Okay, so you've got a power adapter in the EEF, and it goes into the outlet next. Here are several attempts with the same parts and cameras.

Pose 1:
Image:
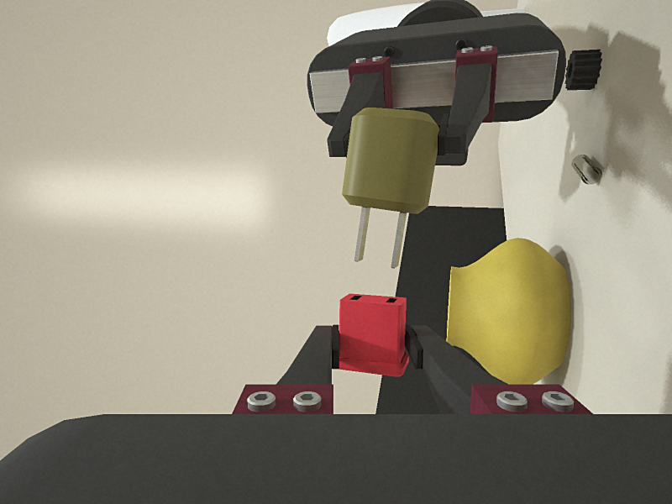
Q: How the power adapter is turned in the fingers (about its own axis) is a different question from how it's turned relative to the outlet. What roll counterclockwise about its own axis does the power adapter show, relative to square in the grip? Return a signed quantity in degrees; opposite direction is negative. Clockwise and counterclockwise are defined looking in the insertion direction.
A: 0
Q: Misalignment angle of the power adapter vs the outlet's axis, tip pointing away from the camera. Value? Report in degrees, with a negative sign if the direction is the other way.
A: 1
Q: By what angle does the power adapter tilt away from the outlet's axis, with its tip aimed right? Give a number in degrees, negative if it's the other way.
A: -7
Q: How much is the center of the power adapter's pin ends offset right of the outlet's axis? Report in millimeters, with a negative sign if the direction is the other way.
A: 0.7

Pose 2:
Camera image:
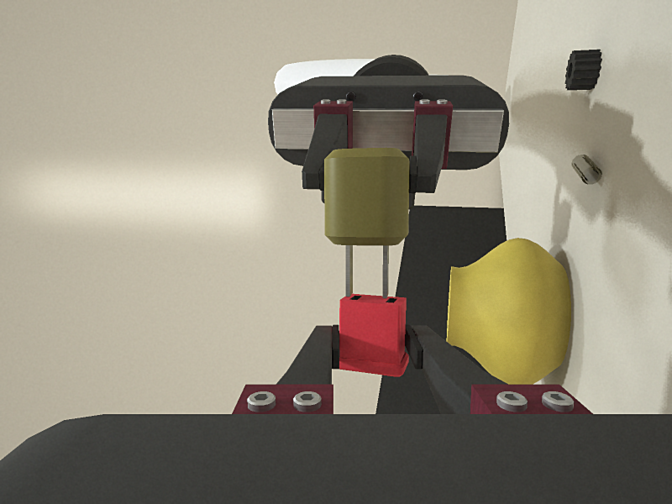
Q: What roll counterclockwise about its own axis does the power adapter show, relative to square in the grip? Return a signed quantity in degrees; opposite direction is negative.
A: -3
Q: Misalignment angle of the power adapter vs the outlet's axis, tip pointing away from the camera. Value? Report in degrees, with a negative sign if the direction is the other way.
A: 1
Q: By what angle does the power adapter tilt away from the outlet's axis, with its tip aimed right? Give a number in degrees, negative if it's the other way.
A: 1
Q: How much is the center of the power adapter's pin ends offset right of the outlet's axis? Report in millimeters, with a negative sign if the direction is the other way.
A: -2.2

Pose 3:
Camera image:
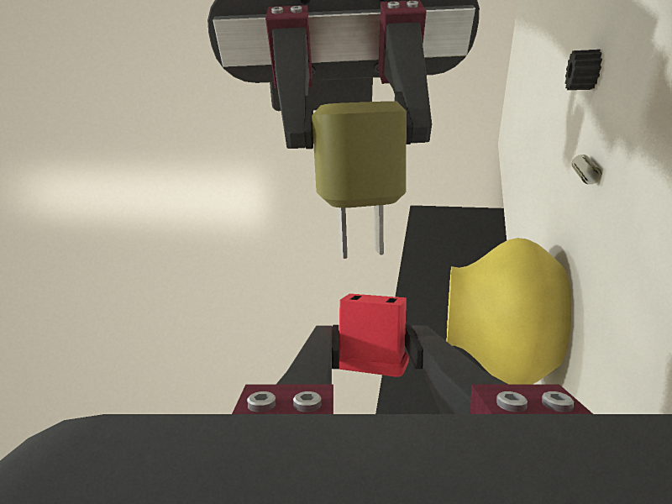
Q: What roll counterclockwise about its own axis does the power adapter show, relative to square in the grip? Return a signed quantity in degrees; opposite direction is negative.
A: 11
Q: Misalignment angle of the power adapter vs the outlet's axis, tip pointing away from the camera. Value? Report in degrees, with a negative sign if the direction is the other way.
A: 12
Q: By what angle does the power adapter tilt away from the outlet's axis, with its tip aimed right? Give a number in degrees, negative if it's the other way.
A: 2
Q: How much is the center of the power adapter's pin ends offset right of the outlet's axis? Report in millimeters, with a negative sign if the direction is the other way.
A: -4.6

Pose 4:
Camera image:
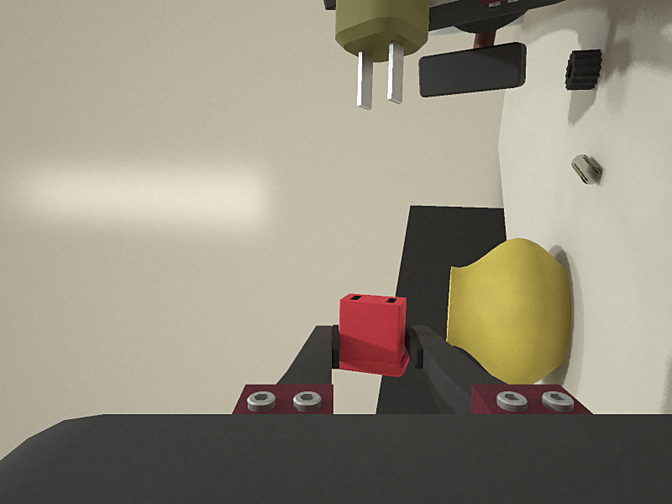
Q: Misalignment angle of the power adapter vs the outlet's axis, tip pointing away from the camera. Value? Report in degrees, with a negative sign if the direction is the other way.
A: -2
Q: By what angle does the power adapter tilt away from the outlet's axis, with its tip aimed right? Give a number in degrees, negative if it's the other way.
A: 0
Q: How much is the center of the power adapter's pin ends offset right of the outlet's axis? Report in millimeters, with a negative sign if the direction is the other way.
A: 0.4

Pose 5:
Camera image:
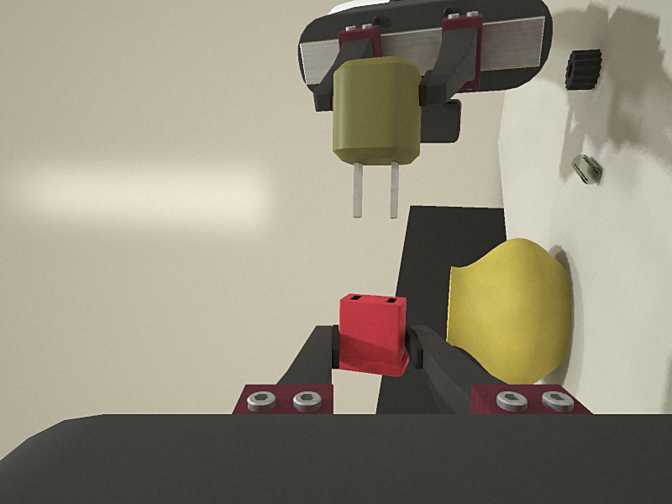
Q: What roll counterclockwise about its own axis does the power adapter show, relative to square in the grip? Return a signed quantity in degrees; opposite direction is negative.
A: 0
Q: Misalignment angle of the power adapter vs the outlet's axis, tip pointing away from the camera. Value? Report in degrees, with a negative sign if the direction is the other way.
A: 0
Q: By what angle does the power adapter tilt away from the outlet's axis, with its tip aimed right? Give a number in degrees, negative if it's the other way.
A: 0
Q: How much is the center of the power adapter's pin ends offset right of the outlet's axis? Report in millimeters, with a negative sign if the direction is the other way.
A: 0.0

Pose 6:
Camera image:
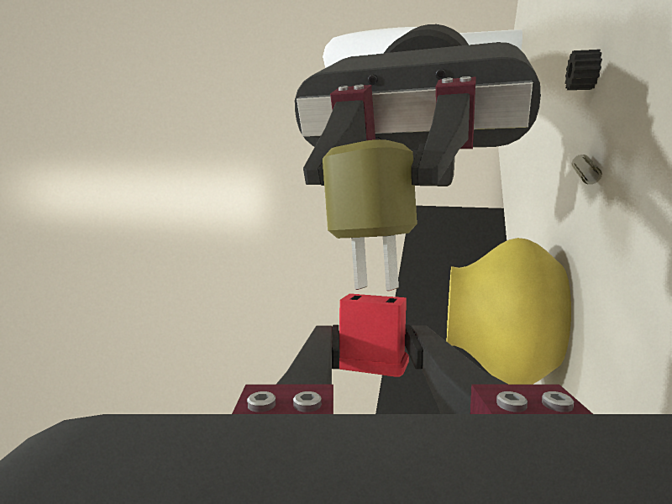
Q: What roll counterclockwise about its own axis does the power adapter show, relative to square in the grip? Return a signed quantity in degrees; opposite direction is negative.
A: -18
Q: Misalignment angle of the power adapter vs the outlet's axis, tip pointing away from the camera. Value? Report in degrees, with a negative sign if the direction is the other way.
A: -1
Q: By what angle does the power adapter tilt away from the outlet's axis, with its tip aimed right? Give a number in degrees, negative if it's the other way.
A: 5
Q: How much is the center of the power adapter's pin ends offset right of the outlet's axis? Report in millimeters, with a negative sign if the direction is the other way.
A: 1.0

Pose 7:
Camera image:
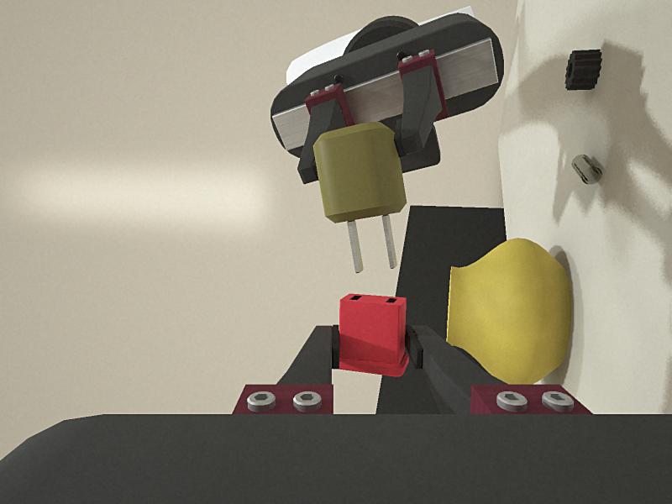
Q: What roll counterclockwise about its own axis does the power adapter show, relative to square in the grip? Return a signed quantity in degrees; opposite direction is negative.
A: 0
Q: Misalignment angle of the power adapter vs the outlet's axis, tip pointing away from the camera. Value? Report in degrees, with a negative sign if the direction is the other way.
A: -1
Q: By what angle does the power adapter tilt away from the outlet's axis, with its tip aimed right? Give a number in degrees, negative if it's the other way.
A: 11
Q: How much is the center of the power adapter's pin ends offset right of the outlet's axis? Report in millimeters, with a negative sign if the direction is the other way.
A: 0.8

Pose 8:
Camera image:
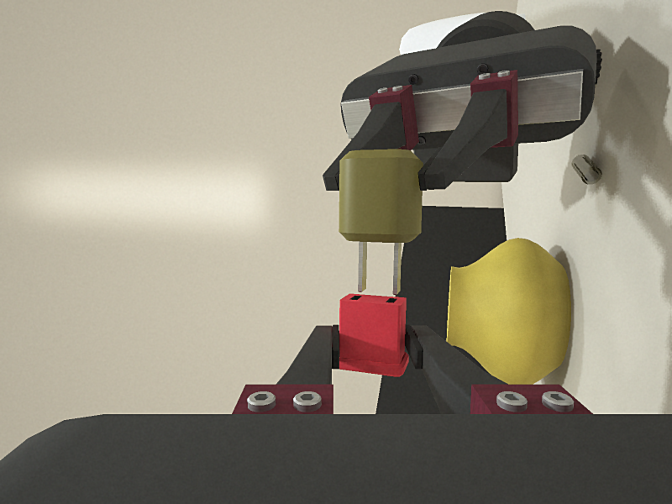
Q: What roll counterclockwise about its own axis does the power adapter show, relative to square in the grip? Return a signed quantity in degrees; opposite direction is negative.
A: 12
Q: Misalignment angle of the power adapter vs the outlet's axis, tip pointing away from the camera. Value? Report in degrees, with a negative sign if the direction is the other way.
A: 0
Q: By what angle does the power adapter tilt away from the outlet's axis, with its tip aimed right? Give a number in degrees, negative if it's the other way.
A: 0
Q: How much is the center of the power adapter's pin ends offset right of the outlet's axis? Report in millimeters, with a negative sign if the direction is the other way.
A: 1.9
